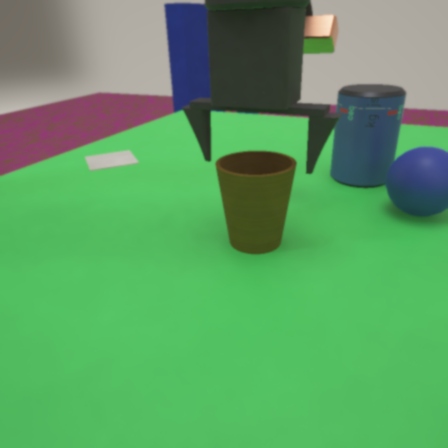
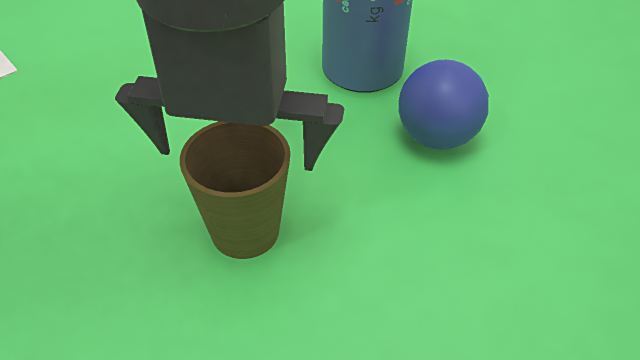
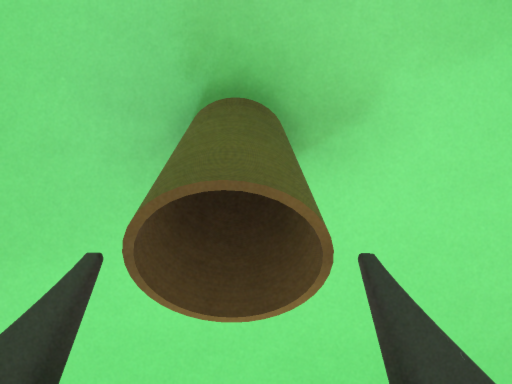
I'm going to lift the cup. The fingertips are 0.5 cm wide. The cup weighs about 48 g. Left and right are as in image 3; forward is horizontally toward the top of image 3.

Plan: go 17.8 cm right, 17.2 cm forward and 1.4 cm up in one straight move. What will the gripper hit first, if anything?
The cup
